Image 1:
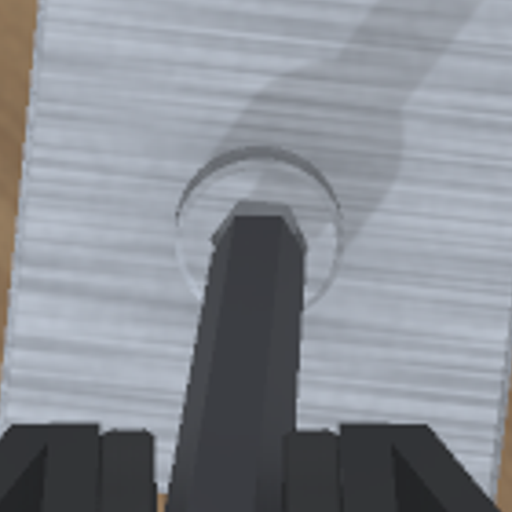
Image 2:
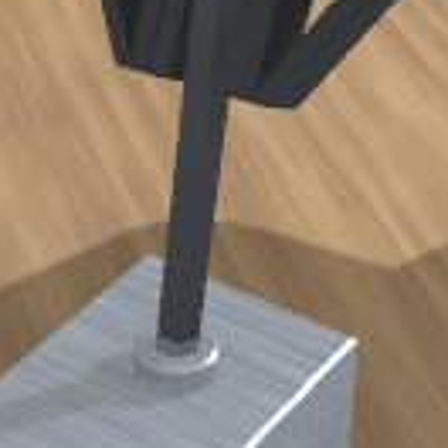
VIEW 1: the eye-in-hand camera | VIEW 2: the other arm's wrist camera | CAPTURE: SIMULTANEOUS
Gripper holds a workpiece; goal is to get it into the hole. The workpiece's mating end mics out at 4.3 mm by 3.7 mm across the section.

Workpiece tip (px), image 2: [178, 332]
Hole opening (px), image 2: [176, 343]
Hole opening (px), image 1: [259, 244]
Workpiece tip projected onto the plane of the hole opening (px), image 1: [258, 246]
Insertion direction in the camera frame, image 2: [0.02, 0.82, 0.58]
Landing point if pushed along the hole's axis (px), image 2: [177, 342]
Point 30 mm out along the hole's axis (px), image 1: [275, 481]
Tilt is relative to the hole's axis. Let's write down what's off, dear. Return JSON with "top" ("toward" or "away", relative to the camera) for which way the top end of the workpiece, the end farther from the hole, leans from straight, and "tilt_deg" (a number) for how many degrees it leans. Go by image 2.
{"top": "away", "tilt_deg": 2}
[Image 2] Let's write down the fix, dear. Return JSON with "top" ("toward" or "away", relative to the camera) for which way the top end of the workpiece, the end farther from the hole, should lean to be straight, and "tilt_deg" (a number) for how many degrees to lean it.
{"top": "toward", "tilt_deg": 2}
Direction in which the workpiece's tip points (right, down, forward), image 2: [-0.07, 0.83, 0.55]
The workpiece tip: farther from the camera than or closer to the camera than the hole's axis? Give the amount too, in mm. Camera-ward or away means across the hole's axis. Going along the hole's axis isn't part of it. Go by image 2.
Farther, 0.1 mm
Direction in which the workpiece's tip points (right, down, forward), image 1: [0.06, -0.18, 0.98]
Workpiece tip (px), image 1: [258, 253]
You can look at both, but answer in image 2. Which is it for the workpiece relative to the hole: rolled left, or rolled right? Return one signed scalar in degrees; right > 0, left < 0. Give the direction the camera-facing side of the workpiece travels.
6
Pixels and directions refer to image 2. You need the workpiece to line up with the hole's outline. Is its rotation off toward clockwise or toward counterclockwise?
It's off toward counterclockwise.
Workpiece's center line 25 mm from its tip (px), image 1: [228, 495]
